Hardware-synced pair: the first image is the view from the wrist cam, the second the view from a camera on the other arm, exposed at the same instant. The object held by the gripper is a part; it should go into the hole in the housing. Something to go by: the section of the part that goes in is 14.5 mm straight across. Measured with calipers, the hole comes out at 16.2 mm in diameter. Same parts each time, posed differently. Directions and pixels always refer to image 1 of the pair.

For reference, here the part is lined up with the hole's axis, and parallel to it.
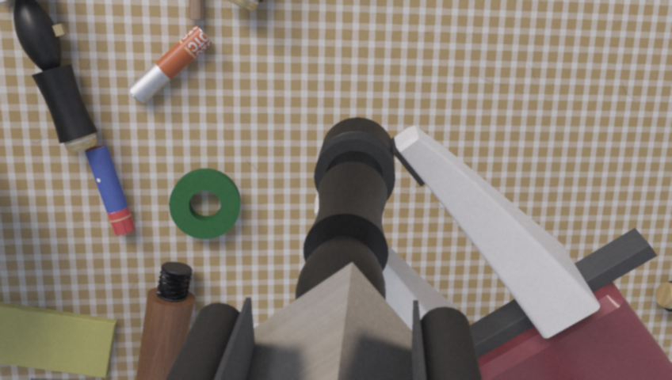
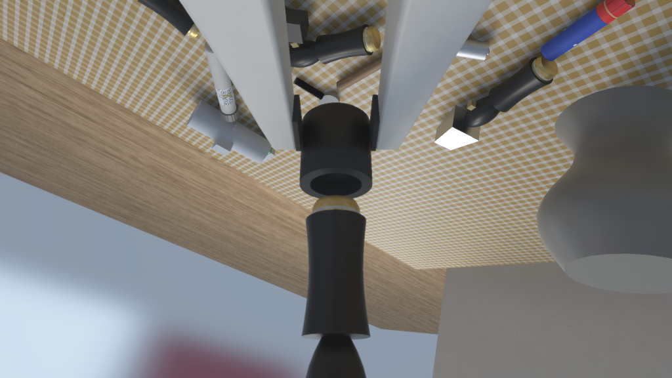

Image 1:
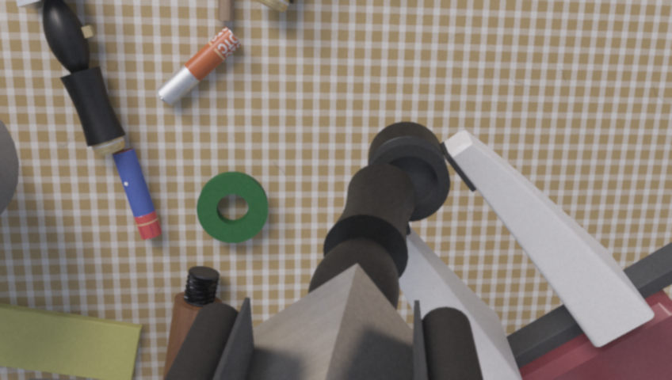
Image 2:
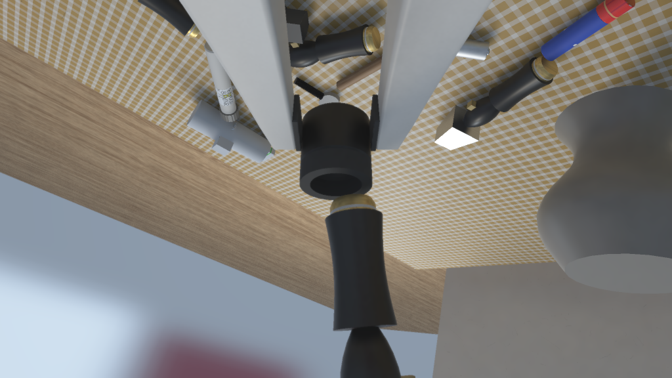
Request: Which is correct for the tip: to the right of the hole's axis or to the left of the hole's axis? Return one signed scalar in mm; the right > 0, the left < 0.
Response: -6.6

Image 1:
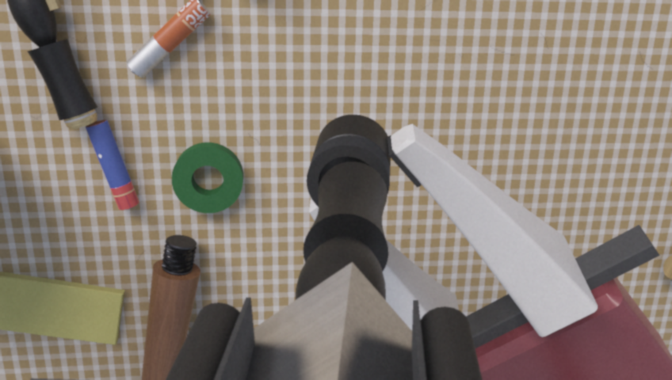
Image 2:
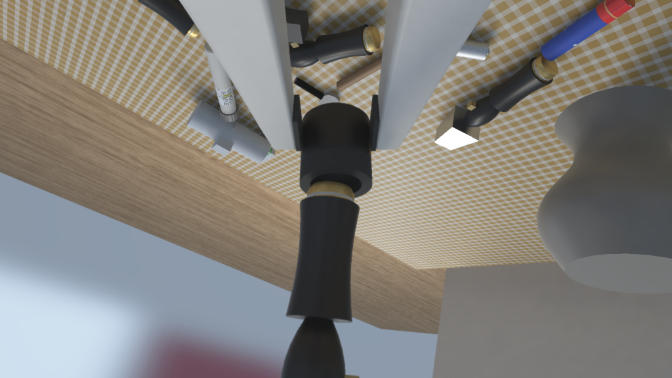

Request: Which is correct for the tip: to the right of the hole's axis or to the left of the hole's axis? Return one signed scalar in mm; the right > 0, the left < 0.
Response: 1.7

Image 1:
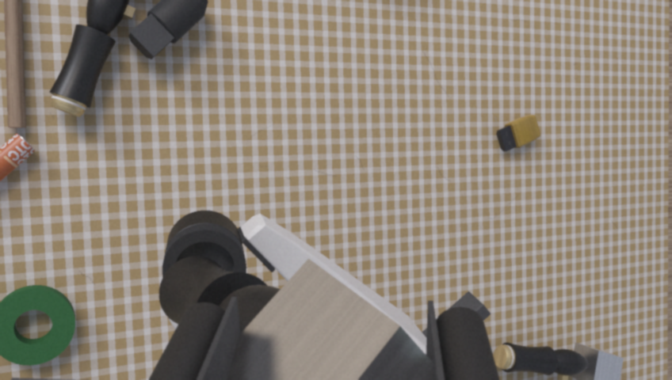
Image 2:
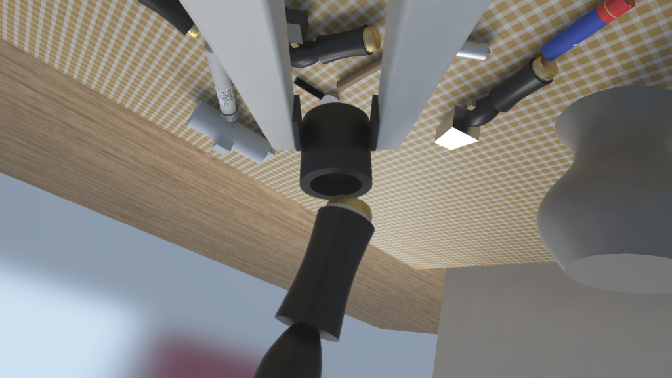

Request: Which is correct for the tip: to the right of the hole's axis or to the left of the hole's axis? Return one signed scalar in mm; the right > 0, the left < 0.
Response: -4.0

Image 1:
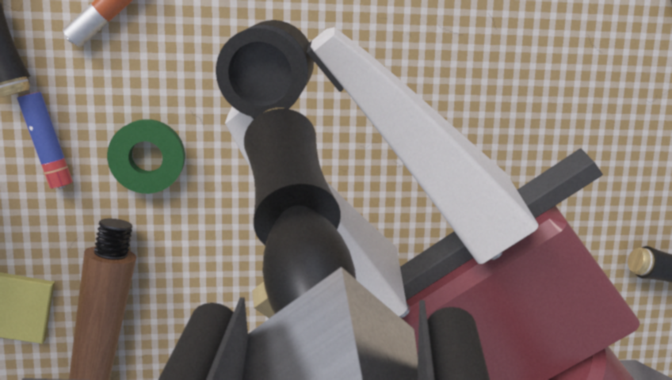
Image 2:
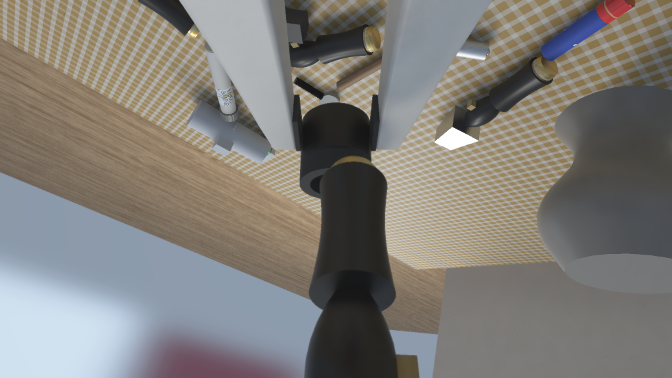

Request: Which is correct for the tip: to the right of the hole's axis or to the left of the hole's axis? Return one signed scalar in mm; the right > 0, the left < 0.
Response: 4.6

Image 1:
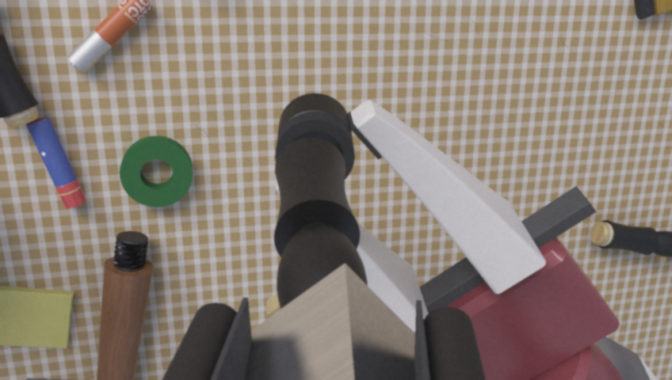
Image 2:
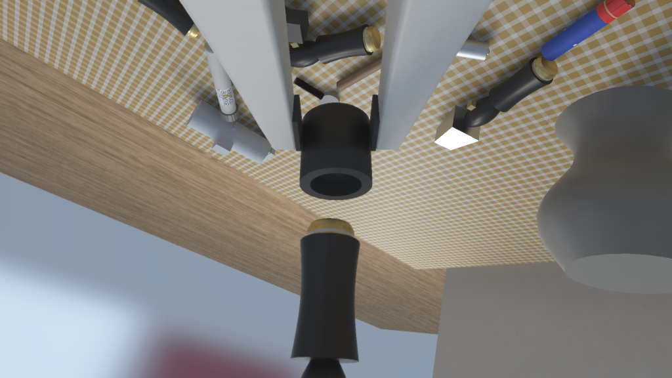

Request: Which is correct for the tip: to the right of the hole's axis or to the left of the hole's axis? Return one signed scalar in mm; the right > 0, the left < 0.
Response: -1.6
